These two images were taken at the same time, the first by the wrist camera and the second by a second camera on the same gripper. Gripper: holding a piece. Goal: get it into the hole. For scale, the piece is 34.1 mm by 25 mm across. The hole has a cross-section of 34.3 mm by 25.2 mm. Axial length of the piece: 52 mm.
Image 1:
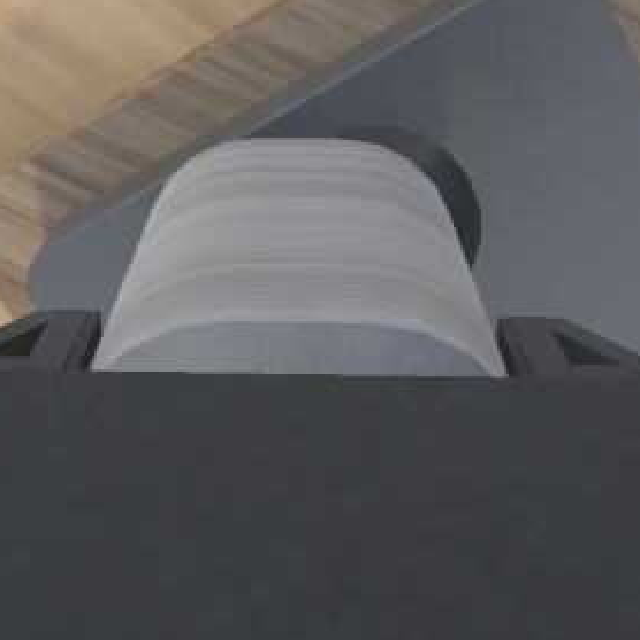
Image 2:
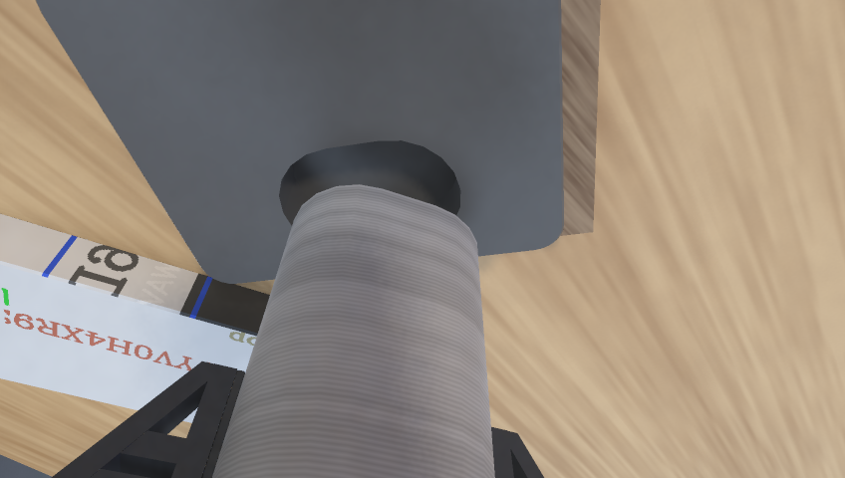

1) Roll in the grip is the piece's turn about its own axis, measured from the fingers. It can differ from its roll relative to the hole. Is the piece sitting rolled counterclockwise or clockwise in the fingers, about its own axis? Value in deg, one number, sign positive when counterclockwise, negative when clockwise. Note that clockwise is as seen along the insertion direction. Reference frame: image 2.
0.0
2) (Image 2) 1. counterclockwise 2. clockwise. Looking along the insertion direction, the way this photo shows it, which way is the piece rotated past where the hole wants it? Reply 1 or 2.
2
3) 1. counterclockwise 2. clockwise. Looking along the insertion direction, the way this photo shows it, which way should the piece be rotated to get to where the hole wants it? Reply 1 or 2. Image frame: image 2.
1
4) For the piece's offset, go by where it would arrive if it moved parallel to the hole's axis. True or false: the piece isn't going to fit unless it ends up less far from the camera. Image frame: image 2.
True
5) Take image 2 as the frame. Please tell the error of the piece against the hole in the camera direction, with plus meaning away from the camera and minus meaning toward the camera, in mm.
+3.7 mm
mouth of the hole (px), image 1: [340, 247]
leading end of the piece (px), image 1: [299, 247]
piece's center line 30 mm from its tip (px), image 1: [298, 358]
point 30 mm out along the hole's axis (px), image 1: [348, 350]
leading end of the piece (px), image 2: [386, 248]
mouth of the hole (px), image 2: [369, 201]
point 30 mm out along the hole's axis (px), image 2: [349, 327]
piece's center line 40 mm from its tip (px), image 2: [362, 463]
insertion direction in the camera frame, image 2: [0.03, -0.66, 0.75]
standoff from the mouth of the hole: 8.1 mm
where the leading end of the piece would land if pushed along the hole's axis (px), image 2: [389, 219]
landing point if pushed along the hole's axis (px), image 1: [300, 224]
